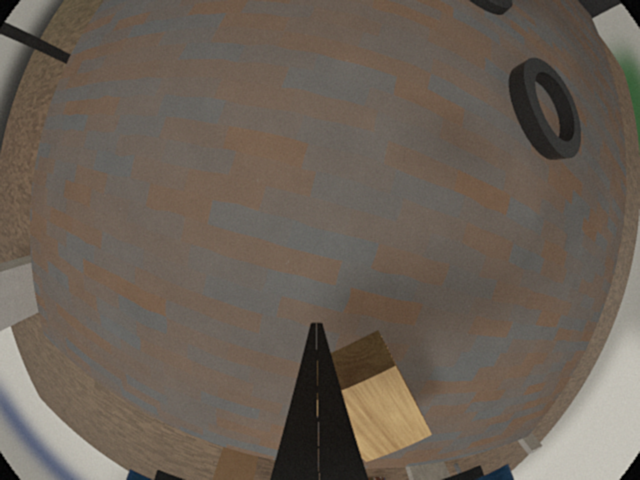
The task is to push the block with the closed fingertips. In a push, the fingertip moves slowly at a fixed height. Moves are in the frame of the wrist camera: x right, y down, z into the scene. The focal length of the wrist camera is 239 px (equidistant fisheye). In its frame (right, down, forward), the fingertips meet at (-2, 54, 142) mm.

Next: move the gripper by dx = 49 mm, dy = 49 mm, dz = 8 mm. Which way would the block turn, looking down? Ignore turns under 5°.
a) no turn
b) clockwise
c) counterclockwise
b
